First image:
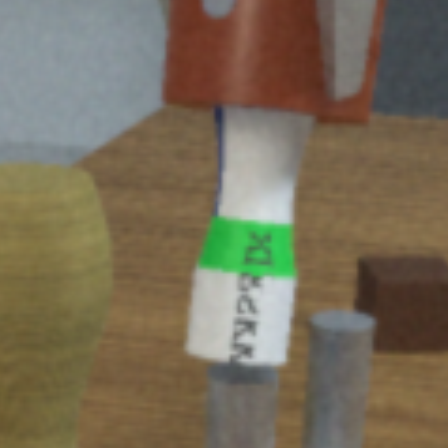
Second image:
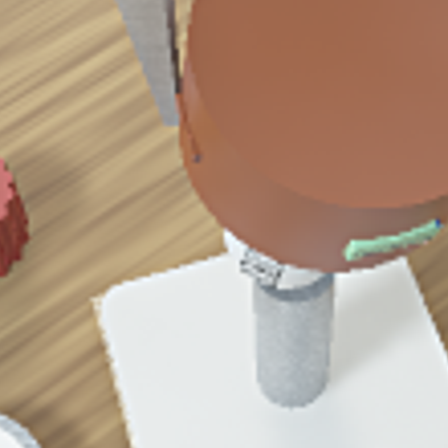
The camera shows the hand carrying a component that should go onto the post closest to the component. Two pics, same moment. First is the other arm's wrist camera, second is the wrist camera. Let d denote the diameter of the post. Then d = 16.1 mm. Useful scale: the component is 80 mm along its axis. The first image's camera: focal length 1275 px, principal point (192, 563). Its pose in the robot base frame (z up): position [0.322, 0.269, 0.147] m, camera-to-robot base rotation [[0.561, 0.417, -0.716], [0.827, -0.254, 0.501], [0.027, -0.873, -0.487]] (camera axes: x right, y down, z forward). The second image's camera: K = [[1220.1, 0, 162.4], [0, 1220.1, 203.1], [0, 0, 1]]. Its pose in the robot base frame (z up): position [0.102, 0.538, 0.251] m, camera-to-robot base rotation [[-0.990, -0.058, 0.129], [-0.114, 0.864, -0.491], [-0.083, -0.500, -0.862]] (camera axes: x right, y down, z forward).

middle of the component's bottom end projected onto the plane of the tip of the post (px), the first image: (234, 378)
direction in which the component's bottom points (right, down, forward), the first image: [-0.11, 0.95, 0.28]
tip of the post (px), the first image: (242, 372)
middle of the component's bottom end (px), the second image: (283, 231)
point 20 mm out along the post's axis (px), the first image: (246, 285)

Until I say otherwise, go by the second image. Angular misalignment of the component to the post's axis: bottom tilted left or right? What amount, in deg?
7.1° left

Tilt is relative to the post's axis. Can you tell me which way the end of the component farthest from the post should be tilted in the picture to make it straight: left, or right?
Left
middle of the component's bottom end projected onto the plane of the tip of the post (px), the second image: (283, 244)
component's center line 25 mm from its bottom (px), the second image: (302, 187)
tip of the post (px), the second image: (294, 264)
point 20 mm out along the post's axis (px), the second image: (295, 211)
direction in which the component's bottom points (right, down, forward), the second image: [-0.03, 0.32, 0.95]

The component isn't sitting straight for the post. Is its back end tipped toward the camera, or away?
Toward

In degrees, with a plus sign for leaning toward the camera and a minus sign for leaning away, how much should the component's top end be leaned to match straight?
-11.3°

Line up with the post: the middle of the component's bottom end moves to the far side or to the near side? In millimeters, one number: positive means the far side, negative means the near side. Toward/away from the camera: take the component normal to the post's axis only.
-4.0

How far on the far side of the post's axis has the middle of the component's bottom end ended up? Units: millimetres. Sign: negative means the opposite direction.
4.0
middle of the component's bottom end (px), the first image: (235, 357)
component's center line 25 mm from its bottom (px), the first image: (249, 241)

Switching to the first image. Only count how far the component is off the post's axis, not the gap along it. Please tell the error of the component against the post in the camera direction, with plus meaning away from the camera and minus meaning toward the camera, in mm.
-4.2 mm
